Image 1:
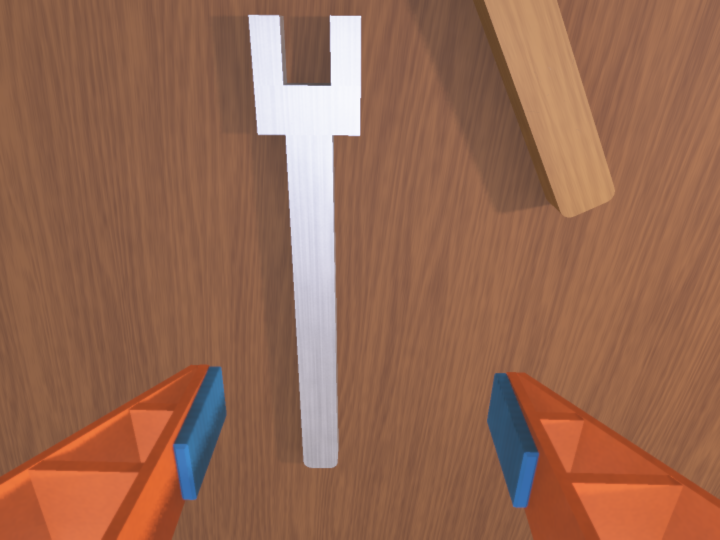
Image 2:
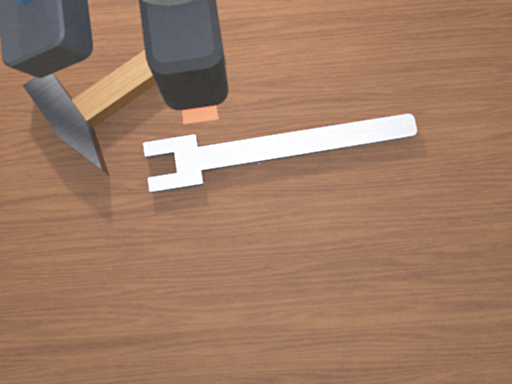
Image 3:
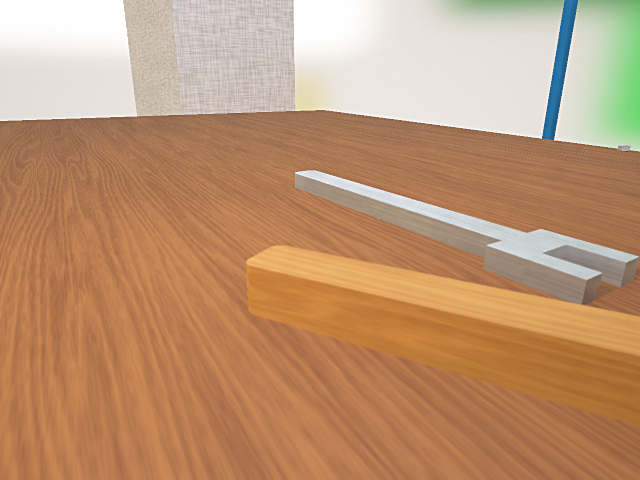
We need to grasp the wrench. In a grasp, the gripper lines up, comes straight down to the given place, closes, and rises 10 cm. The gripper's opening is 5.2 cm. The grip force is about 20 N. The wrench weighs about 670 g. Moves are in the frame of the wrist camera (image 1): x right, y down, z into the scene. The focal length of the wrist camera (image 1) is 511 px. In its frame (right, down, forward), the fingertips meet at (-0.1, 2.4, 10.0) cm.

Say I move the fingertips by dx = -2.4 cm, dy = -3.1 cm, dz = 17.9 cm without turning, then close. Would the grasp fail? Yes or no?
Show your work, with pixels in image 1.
Open fingertips: (267, 256) and (362, 258)
Their height above the table: 0.4 cm
Way in: clear.
The fingers overlap it by 0.9 cm from their tips.
Width at the pads: 2.1 cm
Once gripped, the pads press on it head-on.
Weight: about 670 g
Center of mass: (314, 262), 0.2 cm horizontally from the middle of where it's gripped
The pads can hold that.
Answer: No

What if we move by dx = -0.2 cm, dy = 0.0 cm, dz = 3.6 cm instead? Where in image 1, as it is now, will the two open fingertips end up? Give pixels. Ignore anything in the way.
(251, 358) and (446, 363)

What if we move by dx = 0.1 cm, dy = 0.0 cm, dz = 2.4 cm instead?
(254, 366) and (468, 371)
